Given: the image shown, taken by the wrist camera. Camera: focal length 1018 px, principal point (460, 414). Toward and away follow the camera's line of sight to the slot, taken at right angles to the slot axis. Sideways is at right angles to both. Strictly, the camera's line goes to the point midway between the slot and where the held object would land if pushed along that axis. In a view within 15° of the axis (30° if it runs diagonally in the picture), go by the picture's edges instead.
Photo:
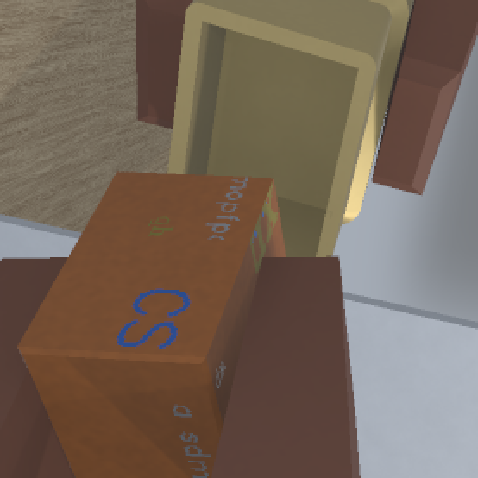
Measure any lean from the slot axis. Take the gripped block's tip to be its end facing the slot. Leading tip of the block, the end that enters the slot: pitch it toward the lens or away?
Away
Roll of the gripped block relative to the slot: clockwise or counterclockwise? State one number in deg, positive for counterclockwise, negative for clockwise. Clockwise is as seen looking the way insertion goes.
16
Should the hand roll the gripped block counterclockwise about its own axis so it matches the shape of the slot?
No
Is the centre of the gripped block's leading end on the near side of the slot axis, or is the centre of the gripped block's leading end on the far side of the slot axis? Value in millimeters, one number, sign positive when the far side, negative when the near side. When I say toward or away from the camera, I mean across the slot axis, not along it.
5.0
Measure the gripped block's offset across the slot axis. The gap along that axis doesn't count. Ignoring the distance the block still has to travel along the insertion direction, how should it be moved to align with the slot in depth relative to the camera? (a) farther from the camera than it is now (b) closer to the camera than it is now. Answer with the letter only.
b
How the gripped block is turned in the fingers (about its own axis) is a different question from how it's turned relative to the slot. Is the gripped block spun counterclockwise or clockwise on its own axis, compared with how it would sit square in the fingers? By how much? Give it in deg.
Counterclockwise, 1 degree
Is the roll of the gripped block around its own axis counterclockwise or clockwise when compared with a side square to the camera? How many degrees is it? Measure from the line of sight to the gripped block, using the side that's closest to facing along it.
Counterclockwise, 26 degrees
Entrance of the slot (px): (262, 154)
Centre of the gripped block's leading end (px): (218, 272)
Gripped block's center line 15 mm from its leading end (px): (168, 399)
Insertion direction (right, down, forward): [0.05, -0.64, 0.77]
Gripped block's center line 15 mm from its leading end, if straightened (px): (170, 381)
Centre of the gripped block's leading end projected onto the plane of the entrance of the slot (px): (250, 201)
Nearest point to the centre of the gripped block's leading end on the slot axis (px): (230, 223)
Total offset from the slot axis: 5.0 mm
